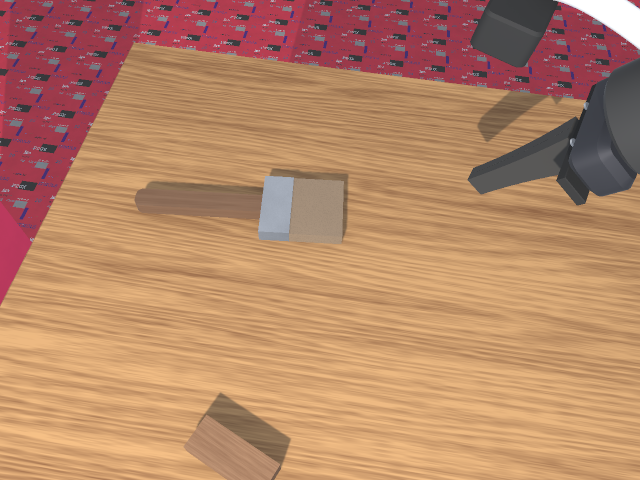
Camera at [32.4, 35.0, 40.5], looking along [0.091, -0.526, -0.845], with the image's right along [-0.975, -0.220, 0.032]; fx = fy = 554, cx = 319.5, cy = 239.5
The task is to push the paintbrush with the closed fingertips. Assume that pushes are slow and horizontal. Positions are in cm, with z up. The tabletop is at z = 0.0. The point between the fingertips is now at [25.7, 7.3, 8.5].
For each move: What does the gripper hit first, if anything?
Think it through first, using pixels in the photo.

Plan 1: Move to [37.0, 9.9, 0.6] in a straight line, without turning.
Path of the gripper's tip: [475, 181] to [316, 236]
Height above the table: 8.5 cm to 0.6 cm
After 12.3 cm, a finger hits the paintbrush at [341, 231].
Answer: The paintbrush
